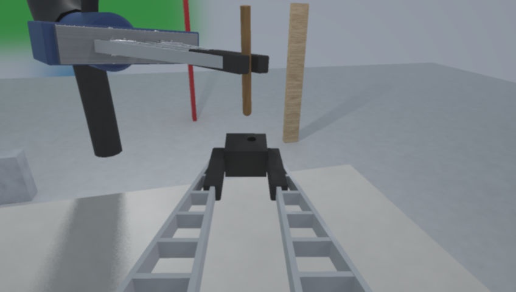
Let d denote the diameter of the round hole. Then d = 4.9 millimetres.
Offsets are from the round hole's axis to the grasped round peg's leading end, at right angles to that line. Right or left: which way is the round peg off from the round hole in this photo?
It's off to the left.
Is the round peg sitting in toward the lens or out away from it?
out
